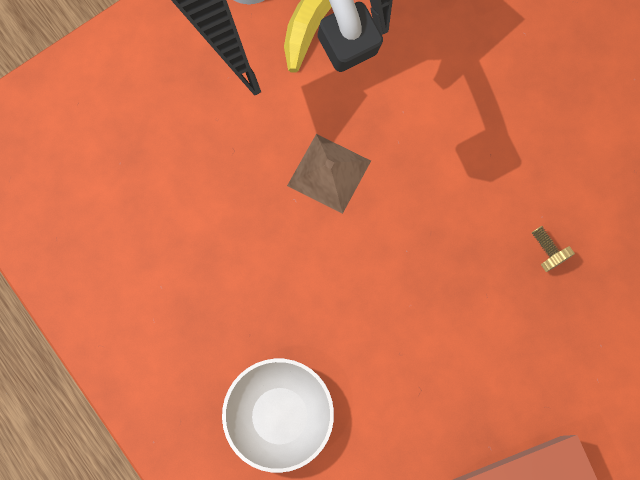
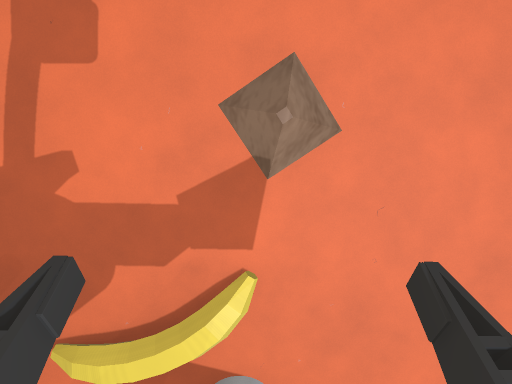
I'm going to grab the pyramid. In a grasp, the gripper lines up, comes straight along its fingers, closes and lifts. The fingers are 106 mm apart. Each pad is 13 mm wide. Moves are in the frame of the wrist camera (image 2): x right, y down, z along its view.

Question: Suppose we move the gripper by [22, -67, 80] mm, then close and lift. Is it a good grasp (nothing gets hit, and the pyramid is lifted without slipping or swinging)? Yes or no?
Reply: No

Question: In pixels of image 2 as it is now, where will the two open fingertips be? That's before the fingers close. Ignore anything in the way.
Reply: [196, 116] and [382, 121]

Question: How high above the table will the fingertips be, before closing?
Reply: 20 mm
